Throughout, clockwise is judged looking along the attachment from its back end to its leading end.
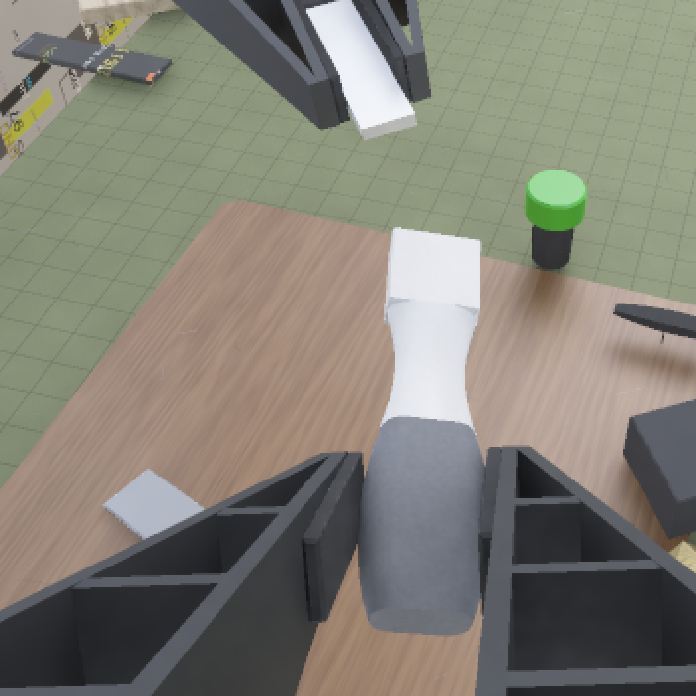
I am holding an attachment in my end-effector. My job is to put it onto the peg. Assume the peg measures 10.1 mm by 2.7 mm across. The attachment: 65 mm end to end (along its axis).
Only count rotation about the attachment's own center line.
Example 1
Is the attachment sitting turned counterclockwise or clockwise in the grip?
clockwise
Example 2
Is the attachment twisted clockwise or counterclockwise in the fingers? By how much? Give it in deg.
15° clockwise
